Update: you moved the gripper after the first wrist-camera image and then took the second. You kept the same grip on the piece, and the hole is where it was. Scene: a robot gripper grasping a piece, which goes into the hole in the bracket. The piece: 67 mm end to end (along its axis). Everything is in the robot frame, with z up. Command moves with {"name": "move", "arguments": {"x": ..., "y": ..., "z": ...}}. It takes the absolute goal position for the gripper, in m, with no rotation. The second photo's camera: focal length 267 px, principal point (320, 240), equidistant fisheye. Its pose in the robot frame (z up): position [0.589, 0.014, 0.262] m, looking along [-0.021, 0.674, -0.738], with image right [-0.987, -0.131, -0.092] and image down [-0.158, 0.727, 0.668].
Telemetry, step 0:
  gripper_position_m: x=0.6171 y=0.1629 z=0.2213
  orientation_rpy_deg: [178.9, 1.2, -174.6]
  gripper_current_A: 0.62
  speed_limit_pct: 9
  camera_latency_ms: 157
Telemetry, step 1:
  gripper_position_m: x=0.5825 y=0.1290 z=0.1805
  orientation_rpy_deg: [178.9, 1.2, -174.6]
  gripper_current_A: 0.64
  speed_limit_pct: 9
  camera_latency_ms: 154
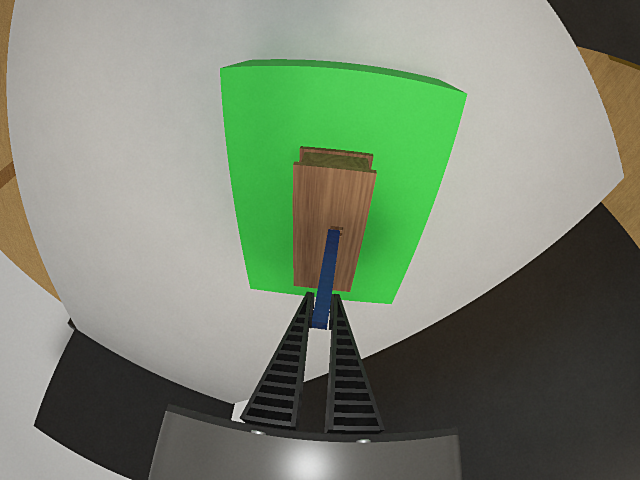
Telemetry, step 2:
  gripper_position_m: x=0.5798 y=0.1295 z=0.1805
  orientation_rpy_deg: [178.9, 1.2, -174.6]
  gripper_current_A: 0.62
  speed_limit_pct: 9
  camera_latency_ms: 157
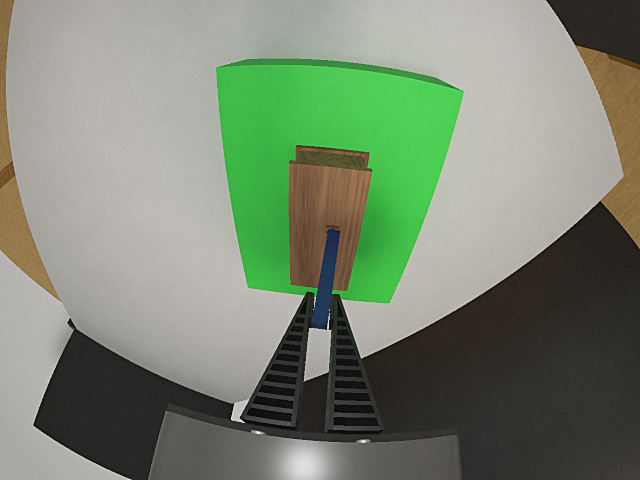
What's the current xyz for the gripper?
x=0.5798 y=0.1295 z=0.1805

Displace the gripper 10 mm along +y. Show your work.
Now at x=0.5798 y=0.1295 z=0.1805
Move by x=0.0000 y=0.0100 z=0.0000
x: 0.5798 + 0.0000 = 0.5798
y: 0.1295 + 0.0100 = 0.1395
z: 0.1805 + 0.0000 = 0.1805
Answer: {"name": "move", "arguments": {"x": 0.5798, "y": 0.1395, "z": 0.1805}}
